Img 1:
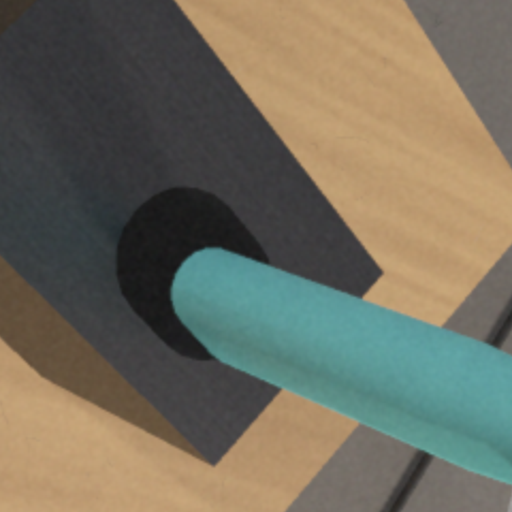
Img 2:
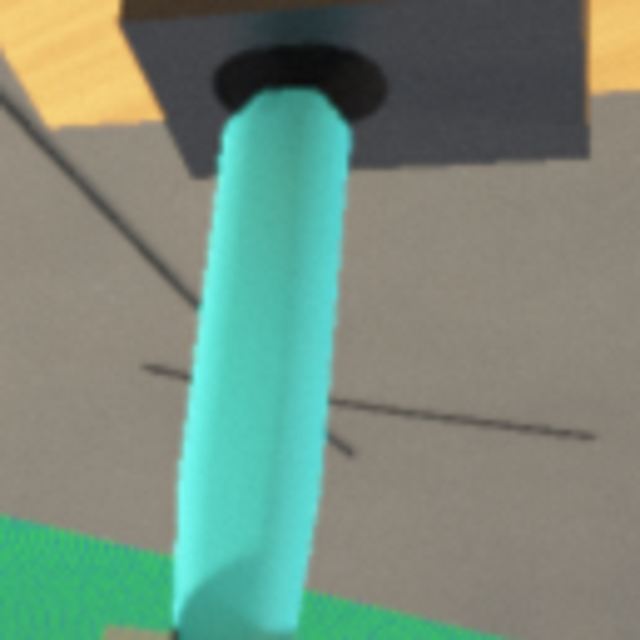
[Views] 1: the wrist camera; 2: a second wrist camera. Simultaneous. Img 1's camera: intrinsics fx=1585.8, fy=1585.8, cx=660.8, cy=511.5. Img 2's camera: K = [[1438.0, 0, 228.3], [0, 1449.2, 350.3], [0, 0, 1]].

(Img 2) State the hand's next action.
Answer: It's lined up and straight, so push it straight in.
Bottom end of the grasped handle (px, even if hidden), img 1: [205, 299]
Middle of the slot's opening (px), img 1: [197, 275]
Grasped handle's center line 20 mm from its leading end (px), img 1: [313, 342]
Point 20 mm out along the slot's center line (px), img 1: [303, 316]
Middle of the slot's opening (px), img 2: [299, 88]
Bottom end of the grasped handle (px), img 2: [290, 105]
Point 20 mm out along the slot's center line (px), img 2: [283, 239]
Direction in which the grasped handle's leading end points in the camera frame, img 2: [0.11, -0.89, 0.44]
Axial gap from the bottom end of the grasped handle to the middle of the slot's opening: 4 mm
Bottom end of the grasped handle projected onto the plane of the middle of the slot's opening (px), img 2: [293, 76]
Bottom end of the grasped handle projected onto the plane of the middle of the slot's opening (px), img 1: [186, 291]
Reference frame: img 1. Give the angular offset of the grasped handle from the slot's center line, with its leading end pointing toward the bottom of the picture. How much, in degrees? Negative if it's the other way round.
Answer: 0
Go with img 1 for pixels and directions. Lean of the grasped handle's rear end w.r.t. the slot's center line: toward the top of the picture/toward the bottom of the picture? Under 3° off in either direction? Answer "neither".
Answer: neither
